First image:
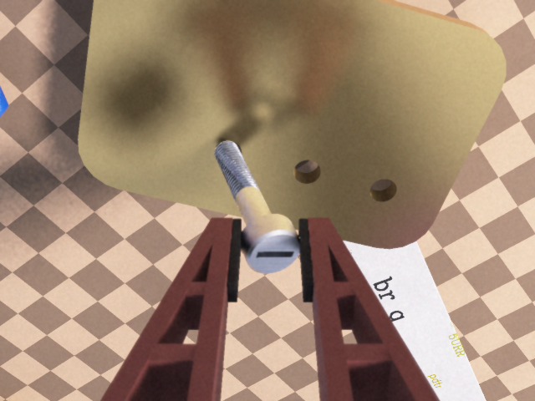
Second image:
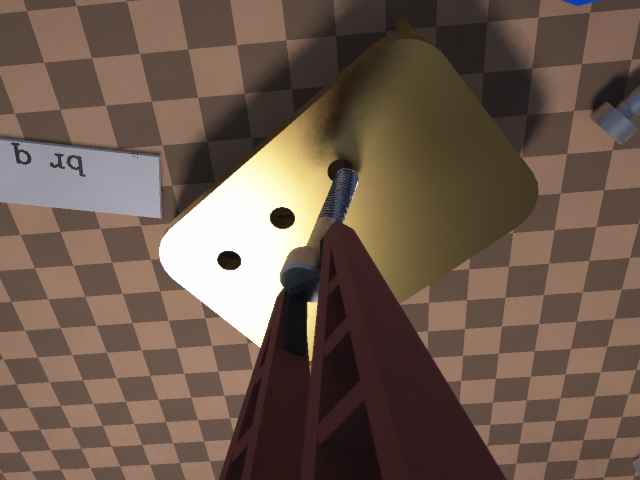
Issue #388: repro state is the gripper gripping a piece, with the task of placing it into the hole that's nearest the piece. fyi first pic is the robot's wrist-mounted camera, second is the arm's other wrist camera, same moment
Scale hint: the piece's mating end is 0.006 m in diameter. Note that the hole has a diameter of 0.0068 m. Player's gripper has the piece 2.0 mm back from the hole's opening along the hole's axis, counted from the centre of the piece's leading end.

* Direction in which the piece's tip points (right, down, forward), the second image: [0.27, -0.67, 0.69]
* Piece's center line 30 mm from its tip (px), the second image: (314, 261)
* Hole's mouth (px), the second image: (340, 171)
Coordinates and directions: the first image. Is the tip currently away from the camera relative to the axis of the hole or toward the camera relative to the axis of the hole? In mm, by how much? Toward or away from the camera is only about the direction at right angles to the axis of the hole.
Toward, 1.6 mm
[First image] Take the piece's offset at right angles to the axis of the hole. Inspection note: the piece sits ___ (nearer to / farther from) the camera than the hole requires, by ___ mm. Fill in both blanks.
Nearer to, 1.6 mm
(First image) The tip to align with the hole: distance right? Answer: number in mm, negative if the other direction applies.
0.6
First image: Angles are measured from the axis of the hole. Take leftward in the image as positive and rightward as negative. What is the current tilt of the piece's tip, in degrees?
19°
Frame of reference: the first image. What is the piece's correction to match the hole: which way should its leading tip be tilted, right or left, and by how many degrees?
Right, 19 degrees
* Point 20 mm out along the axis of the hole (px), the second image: (344, 210)
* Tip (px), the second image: (347, 177)
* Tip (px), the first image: (225, 150)
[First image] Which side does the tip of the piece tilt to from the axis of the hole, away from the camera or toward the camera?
Toward
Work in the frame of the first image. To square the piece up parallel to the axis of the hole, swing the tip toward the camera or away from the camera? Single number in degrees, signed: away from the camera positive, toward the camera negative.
4
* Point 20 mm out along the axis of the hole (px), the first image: (222, 195)
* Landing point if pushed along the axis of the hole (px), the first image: (226, 146)
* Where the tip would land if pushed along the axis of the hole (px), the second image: (347, 173)
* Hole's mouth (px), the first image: (228, 152)
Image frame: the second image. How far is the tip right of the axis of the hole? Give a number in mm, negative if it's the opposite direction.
1.5
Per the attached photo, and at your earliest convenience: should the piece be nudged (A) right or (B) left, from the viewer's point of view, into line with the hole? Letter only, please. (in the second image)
B
